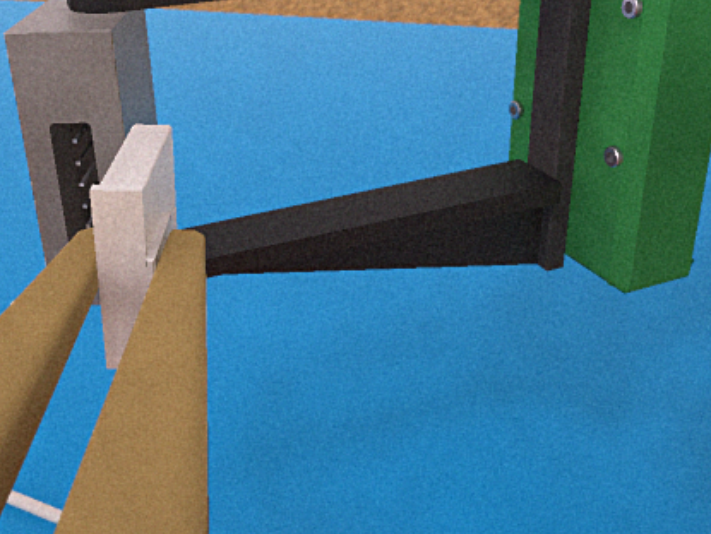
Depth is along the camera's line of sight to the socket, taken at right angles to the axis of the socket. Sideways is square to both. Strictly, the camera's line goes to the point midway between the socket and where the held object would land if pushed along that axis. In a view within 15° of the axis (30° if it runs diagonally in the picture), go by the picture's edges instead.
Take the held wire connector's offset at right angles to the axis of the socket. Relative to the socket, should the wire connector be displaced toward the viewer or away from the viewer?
Away from the viewer
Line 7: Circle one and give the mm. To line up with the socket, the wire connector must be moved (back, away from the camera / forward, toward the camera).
Back, away from the camera, 8.0 mm
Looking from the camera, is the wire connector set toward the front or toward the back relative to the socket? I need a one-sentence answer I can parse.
It is set toward the front.
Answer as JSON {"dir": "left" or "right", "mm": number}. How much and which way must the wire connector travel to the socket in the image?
{"dir": "left", "mm": 11.8}
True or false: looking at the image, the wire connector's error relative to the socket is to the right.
True
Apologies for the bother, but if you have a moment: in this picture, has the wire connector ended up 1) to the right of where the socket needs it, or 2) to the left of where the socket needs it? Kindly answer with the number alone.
1
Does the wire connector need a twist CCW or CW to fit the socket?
It needs a 3° twist CCW.
